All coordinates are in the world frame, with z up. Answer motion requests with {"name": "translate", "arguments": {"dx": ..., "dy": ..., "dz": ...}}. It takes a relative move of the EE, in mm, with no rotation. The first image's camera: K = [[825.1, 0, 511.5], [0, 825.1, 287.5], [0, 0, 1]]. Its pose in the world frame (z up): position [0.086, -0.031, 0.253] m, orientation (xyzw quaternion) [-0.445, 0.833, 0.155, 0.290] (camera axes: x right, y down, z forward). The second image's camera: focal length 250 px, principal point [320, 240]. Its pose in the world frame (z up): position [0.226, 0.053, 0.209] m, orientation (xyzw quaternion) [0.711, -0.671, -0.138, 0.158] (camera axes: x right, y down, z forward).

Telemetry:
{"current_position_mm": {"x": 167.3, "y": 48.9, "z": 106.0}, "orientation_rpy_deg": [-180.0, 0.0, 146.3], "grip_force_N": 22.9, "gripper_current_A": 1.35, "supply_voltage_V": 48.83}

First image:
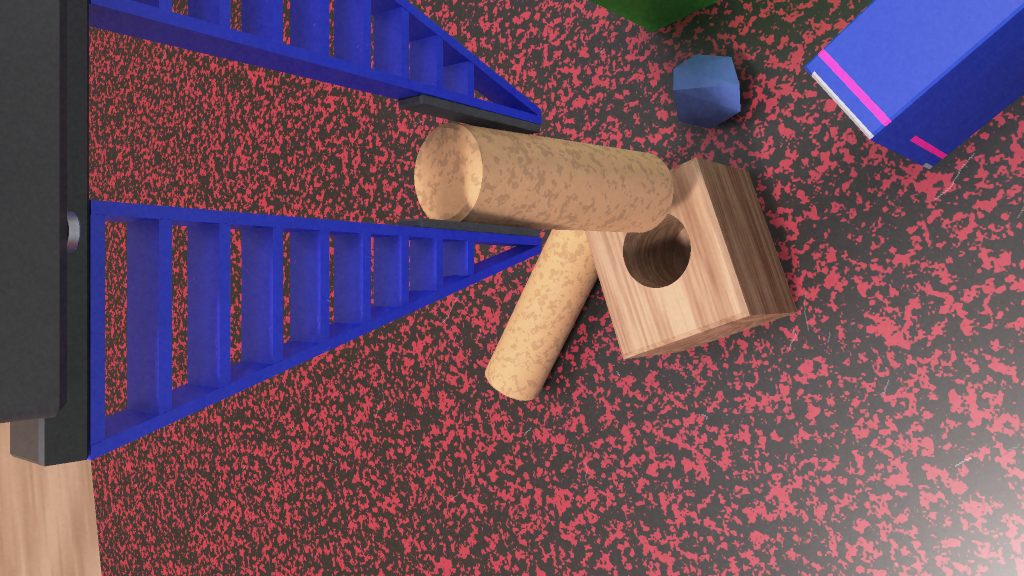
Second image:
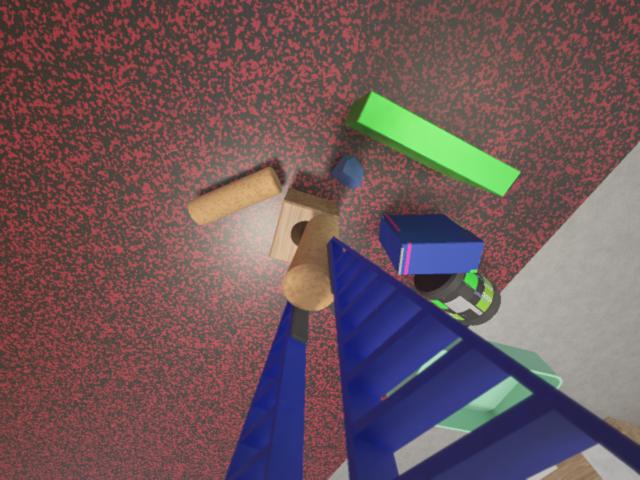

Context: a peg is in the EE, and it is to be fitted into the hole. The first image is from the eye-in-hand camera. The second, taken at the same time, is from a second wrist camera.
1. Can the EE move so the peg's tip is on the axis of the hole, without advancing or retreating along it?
{"name": "translate", "arguments": {"dx": -10.0, "dy": 11.0, "dz": 0.0}}

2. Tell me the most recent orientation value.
[-180.0, 0.0, 146.3]

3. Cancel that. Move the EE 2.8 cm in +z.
{"name": "translate", "arguments": {"dx": 0.0, "dy": 0.0, "dz": 28.0}}
